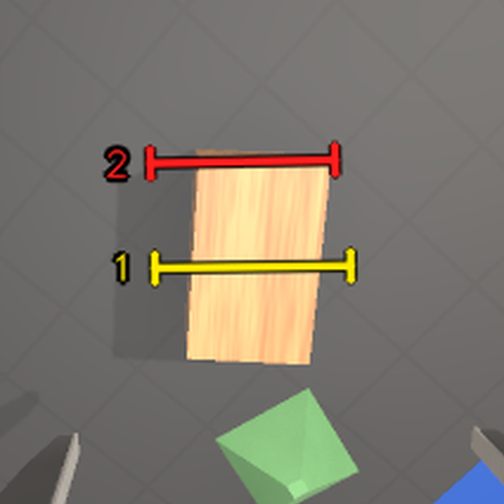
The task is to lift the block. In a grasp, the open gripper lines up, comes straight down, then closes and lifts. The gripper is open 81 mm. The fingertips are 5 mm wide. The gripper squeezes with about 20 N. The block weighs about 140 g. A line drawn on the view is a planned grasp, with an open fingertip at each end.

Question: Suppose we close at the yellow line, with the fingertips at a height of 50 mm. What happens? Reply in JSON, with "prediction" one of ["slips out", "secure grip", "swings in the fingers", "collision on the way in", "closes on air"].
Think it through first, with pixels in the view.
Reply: Open fingertips: [155, 268] and [350, 265]
Way in: clear.
The fingers overlap it by 6 mm from their tips.
Width at the pads: 51 mm
Once gripped, the pads press on it head-on.
Weight: about 140 g
Center of mass: [248, 250], 3 mm horizontally from the middle of where it's gripped
The pads can hold that.
Answer: {"prediction": "secure grip"}
